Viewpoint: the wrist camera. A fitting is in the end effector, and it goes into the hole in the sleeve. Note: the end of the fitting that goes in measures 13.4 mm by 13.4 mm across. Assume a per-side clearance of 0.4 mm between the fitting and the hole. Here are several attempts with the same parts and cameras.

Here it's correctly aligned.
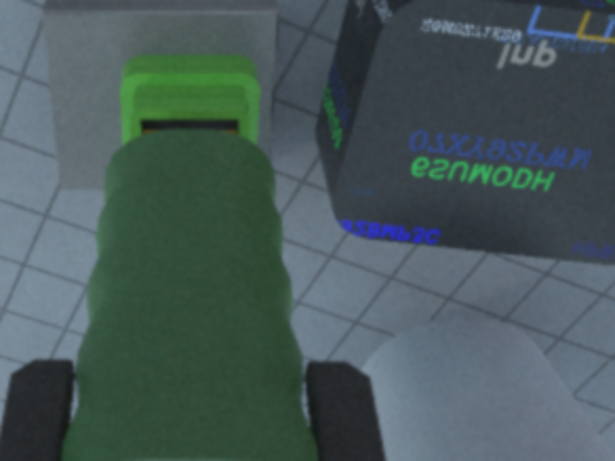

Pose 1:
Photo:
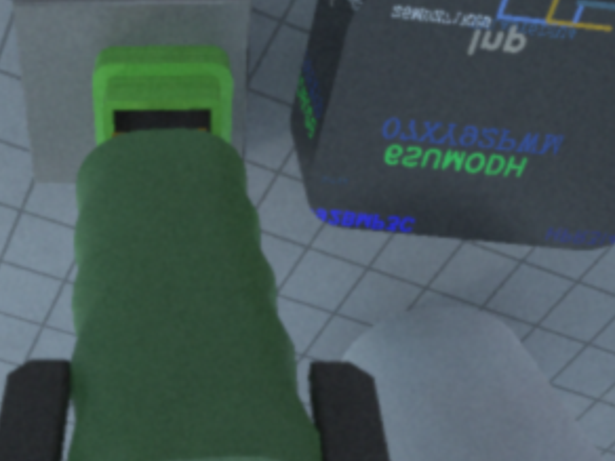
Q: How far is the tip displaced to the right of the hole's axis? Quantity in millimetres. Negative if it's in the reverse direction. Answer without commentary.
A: -0.5

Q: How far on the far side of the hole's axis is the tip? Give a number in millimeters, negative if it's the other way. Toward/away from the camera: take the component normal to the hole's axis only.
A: +1.5

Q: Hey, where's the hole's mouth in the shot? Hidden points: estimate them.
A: (163, 150)

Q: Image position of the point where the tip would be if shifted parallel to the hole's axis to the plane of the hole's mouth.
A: (159, 158)

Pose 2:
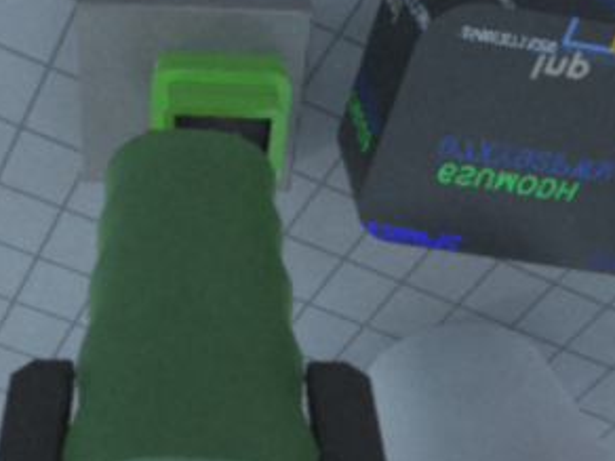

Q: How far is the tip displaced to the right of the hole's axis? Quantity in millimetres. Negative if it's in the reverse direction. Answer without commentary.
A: -4.5

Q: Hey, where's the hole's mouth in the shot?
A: (220, 157)

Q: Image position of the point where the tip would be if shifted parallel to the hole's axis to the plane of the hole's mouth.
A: (189, 158)

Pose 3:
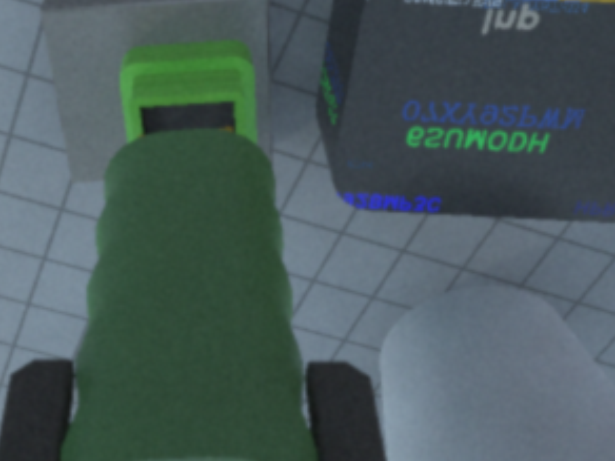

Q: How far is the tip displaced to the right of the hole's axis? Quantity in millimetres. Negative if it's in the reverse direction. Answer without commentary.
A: 0.0

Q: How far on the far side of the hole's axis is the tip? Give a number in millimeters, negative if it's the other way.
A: -0.2

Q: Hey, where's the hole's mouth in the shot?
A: (190, 143)

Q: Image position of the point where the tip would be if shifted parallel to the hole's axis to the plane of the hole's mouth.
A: (189, 142)

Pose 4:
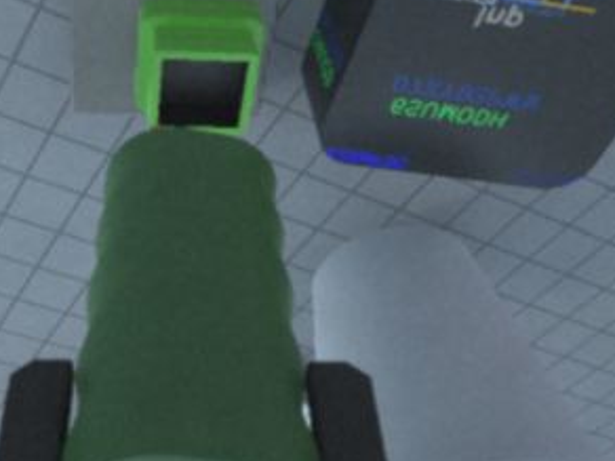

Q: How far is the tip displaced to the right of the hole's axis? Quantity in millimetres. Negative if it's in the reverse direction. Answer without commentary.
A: -3.1

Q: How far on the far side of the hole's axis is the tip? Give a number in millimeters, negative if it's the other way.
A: -2.6

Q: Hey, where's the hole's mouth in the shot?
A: (201, 94)

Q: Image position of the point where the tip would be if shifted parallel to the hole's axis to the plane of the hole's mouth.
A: (182, 84)

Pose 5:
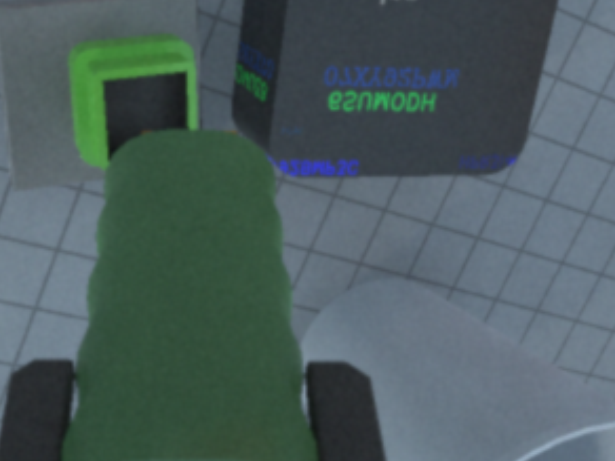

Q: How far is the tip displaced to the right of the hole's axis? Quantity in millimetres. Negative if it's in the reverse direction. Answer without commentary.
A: +1.8

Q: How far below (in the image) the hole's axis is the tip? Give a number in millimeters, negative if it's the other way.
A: +2.2

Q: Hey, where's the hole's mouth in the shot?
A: (147, 116)

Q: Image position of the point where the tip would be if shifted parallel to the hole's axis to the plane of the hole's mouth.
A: (158, 128)

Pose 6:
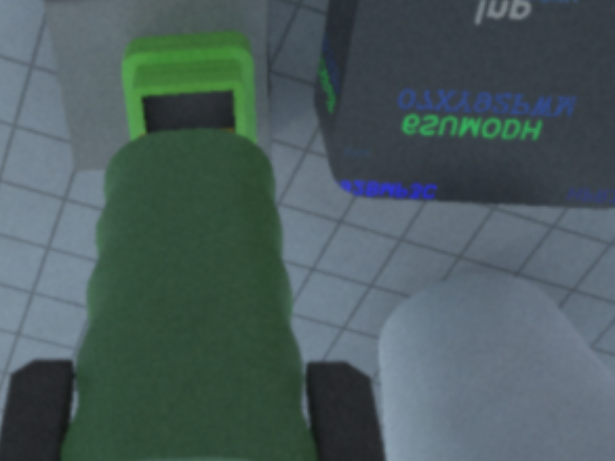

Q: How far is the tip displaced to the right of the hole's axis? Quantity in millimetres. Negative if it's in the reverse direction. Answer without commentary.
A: -0.1

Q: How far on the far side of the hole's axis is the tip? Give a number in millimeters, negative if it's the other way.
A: -0.3

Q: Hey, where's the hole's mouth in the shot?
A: (190, 131)

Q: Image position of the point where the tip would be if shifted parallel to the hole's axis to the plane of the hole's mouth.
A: (189, 130)

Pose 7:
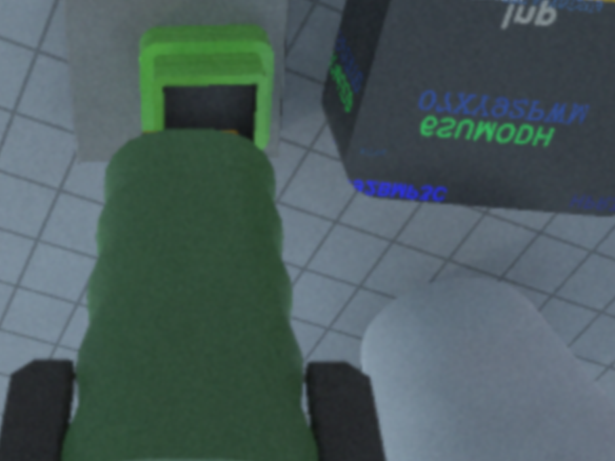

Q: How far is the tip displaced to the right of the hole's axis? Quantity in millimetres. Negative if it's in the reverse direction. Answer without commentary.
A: -3.7

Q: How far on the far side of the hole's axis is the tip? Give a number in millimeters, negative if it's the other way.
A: +1.6

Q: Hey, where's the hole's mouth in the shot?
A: (209, 125)

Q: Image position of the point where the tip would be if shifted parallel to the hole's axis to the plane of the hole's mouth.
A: (187, 136)
